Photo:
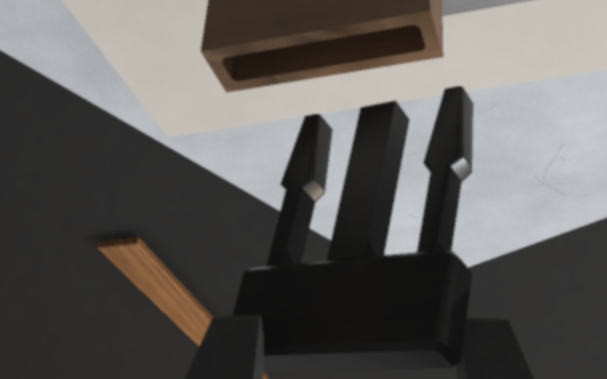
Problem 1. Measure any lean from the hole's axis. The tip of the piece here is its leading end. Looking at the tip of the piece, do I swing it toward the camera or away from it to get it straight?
Away
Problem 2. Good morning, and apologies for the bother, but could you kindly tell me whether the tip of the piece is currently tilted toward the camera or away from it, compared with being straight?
Toward
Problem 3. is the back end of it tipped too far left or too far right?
left
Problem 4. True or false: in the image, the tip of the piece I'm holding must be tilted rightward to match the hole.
False
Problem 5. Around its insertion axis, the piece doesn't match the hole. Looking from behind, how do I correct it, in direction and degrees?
Clockwise by 13°
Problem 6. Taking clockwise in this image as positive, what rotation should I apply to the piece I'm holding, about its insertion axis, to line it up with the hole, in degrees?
+13°
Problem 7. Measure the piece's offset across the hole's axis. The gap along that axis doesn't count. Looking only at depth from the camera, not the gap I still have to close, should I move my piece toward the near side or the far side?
Toward the near side.
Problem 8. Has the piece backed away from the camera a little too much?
Yes
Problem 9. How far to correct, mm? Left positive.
11.0 mm
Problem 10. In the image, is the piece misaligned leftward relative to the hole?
No
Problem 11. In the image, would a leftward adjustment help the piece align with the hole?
Yes
